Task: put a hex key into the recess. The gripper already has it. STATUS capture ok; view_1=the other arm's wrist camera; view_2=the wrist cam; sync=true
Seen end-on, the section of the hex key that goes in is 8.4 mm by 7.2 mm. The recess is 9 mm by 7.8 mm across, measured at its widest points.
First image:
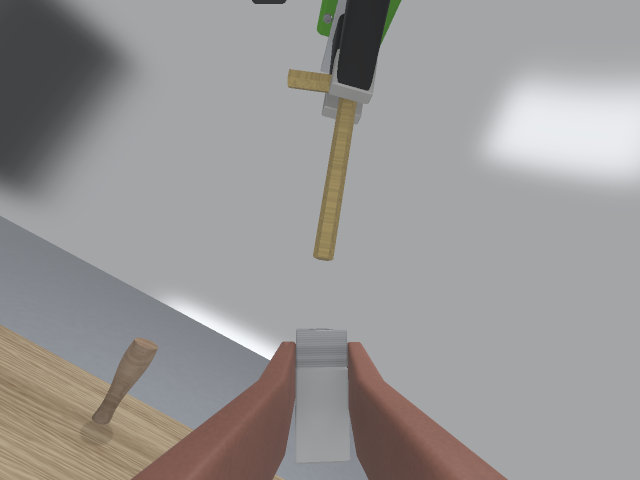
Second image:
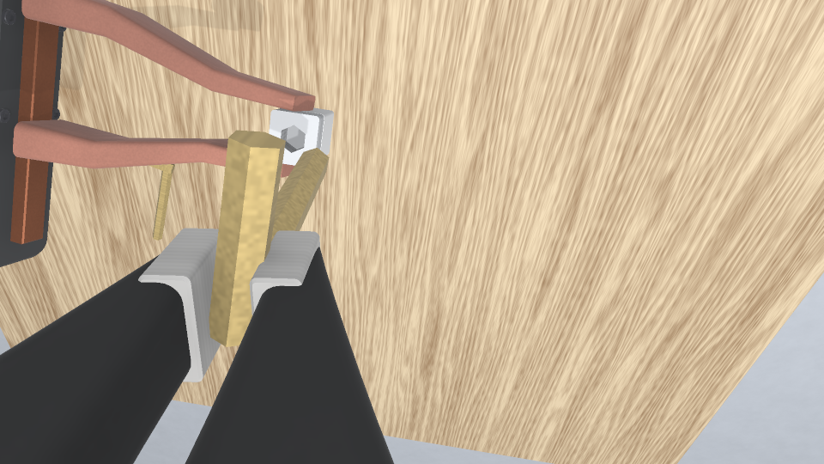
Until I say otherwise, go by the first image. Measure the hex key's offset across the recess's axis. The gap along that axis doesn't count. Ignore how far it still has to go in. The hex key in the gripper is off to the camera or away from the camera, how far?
Away from the camera, 12 mm.

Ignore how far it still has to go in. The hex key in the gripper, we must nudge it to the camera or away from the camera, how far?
To the camera, 12 mm.

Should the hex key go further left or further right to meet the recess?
left

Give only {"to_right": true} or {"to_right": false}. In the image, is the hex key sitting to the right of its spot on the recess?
{"to_right": true}

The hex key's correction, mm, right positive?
-1 mm

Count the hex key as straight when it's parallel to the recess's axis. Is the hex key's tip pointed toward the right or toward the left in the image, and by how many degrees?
Toward the left, 9.5°

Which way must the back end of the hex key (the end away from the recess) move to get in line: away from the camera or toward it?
Toward it

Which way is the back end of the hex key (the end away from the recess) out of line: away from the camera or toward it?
Away from the camera

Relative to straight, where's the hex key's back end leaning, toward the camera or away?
It's leaning away from the camera.
